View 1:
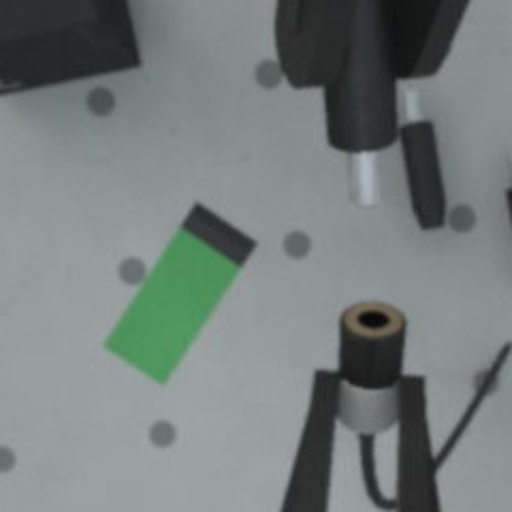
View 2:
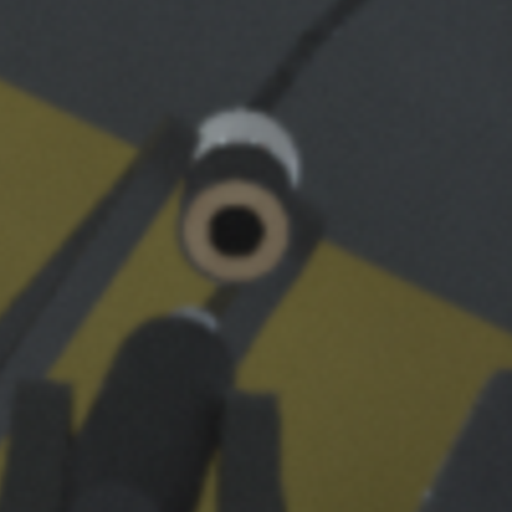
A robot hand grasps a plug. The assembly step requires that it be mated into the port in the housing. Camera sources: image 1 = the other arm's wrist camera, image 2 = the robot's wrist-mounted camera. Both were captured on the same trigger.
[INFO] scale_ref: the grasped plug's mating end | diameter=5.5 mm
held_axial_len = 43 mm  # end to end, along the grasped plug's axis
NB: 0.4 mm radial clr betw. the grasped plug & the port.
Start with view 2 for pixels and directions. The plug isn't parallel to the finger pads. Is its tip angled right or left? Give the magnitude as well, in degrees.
8° right
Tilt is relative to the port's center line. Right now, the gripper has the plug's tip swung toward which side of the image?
Right
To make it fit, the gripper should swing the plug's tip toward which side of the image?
Left
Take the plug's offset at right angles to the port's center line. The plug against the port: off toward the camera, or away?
away
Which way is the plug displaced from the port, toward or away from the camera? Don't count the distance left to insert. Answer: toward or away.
away
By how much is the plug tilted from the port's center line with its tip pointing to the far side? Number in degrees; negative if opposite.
2
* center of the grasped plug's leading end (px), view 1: (366, 202)
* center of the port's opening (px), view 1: (373, 319)
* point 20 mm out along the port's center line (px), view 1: (379, 224)
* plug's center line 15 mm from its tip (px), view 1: (361, 112)
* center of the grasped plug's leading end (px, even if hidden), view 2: (191, 332)
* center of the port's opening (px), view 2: (235, 231)
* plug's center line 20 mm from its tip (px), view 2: (160, 410)
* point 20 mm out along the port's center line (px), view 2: (230, 301)
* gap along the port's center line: 25 mm
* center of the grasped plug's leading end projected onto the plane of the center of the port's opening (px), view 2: (202, 241)
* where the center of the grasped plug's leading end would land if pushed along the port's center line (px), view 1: (360, 327)
